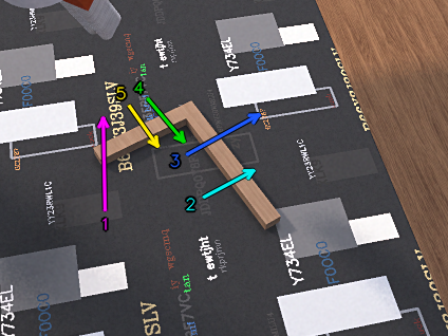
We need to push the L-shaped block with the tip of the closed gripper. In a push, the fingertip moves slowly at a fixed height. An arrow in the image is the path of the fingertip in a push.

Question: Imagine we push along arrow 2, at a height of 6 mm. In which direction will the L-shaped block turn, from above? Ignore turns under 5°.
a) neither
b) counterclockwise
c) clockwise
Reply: b
